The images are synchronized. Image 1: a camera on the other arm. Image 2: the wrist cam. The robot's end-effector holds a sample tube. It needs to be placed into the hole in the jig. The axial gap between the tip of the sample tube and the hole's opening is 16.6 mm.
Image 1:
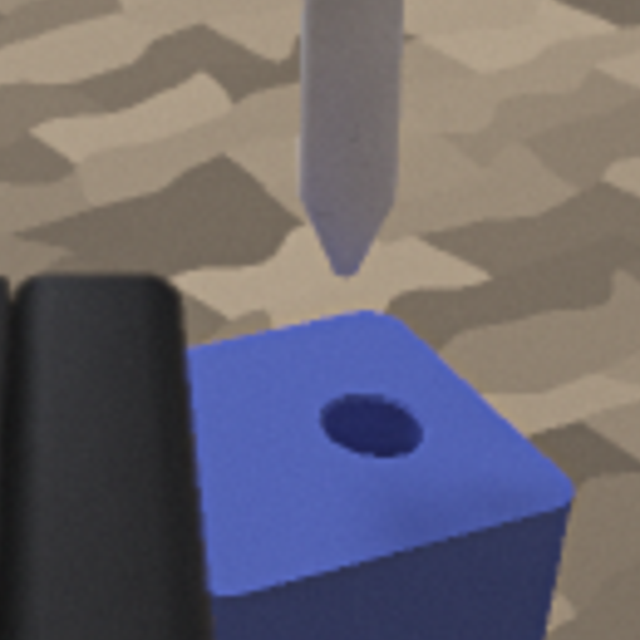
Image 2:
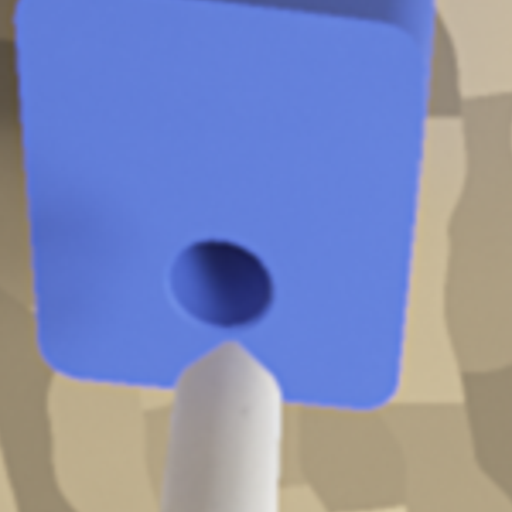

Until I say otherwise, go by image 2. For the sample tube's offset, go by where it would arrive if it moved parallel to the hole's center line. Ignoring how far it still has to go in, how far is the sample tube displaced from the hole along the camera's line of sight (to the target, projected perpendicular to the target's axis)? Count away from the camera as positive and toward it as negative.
-4.2 mm

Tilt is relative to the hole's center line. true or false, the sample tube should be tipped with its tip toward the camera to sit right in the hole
true

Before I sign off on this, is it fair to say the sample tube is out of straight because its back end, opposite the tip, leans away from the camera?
No

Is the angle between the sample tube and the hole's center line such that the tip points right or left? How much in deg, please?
Left, 4 degrees

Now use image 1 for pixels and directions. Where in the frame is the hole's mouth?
[374, 424]

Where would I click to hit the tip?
[345, 271]

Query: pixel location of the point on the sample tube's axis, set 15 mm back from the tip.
[349, 129]

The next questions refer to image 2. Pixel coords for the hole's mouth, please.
[219, 286]

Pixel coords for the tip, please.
[231, 351]

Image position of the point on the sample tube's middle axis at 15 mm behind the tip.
[224, 440]

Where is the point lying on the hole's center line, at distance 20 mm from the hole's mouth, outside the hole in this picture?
[192, 403]

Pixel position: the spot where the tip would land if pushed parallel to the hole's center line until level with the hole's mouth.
[251, 257]

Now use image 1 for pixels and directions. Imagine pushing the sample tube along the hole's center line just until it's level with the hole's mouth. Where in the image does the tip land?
[325, 415]

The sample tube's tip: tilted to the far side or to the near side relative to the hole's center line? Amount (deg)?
Near side, 1 degree
